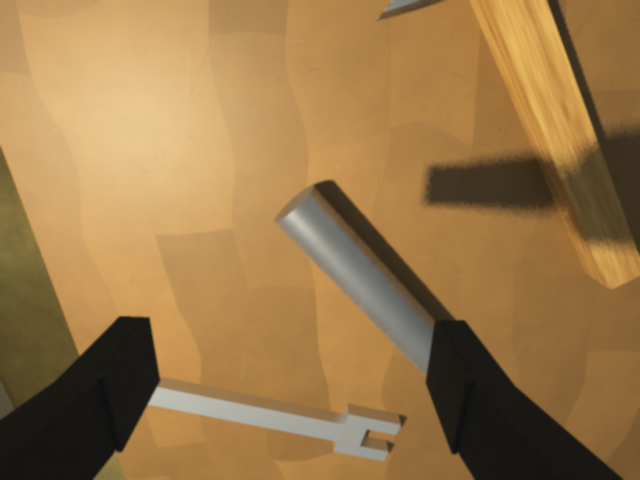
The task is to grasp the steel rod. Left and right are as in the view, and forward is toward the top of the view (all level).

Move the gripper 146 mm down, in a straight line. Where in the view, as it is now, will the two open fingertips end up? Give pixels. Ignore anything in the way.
[244, 205] and [367, 206]

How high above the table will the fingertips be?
43 mm

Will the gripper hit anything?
No

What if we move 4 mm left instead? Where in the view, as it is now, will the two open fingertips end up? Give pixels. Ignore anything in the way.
[142, 349] and [416, 352]

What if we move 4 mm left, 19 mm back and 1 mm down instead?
[152, 398] and [408, 400]

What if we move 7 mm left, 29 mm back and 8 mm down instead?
[158, 405] and [394, 407]
